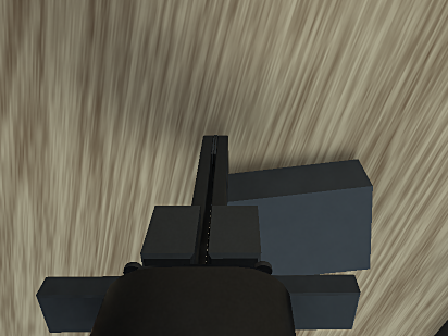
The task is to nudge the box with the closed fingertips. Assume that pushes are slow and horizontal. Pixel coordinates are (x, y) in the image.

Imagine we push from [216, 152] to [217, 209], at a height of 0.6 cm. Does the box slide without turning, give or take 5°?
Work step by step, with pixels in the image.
In the image, it goes mostly down.
The center of mass is at [291, 222]. Projected to the push's height, it's at [290, 216].
The push's line passes left of the center of mass.
Pushing down, left of the center of mass, turns it counterclockwise.
Answer: No
